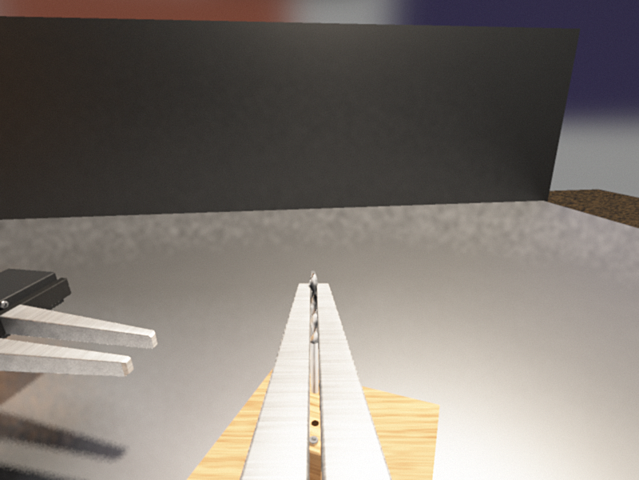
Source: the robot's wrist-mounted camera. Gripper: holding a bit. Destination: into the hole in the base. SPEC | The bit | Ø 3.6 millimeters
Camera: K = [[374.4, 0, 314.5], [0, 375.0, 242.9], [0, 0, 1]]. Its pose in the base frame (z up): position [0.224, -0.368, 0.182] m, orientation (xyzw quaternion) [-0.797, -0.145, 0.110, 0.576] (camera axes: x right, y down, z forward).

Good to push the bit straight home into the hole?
Yes. It's lined up and straight, so slide it straight in.
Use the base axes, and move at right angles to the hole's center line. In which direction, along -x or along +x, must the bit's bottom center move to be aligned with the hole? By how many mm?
0.1 mm +x
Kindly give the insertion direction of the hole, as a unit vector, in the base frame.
[0.00, 0.00, -1.00]
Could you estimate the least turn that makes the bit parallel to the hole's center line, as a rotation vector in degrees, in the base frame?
[0, 0, 0]
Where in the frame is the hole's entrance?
(315, 423)
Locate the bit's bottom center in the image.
(314, 391)
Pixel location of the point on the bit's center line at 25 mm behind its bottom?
(314, 345)
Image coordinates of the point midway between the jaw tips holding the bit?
(313, 291)
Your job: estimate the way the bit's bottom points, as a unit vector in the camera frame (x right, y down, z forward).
[0.01, 0.95, 0.31]
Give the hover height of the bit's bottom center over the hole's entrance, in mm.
18.6
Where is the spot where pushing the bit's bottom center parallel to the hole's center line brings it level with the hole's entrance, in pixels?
(315, 422)
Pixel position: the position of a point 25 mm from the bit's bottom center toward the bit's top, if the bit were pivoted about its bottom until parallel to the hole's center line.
(314, 345)
